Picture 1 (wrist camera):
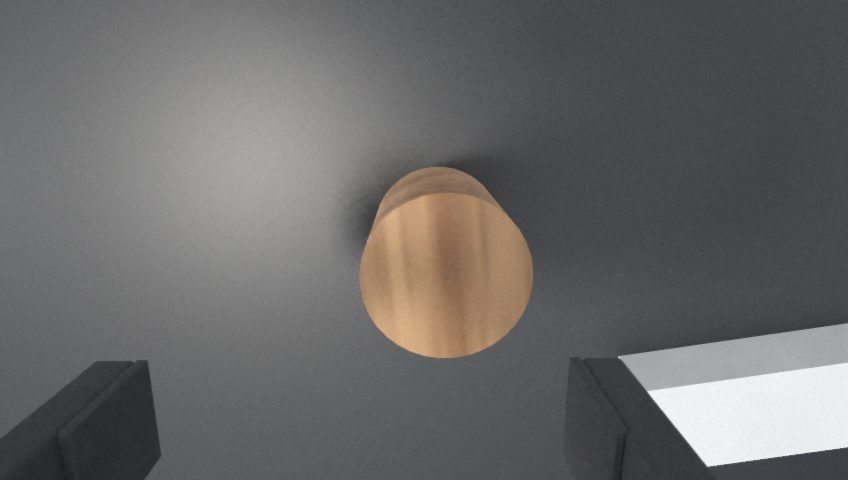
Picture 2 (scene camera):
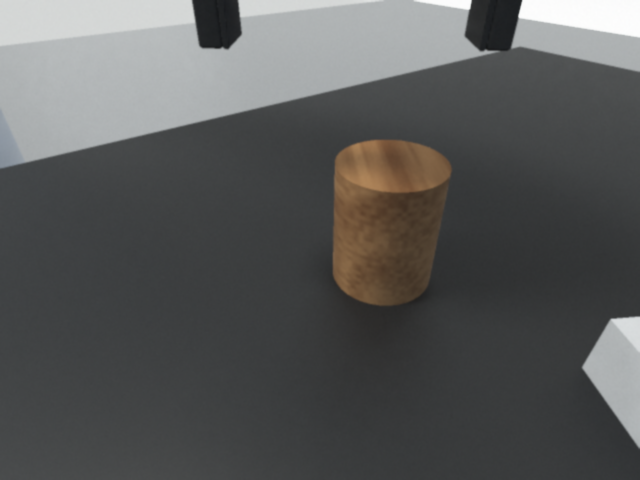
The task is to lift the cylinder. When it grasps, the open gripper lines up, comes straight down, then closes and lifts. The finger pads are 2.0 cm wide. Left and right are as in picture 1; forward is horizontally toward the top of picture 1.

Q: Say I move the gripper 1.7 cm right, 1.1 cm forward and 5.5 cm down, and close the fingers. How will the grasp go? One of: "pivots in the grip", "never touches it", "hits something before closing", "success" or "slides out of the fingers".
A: success

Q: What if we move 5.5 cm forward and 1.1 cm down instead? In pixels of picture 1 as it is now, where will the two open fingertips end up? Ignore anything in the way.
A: [147, 94] and [568, 95]

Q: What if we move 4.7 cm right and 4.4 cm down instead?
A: [414, 314] and [696, 312]

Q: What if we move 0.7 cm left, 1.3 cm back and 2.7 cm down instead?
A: [188, 392] and [503, 390]

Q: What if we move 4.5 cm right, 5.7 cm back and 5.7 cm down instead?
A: [407, 467] and [644, 464]

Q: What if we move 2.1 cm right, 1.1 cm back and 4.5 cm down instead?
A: [317, 350] and [593, 348]

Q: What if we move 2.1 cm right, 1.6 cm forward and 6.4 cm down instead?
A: [323, 236] and [578, 236]

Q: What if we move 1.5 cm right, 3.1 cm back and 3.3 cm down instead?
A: [290, 444] and [579, 441]
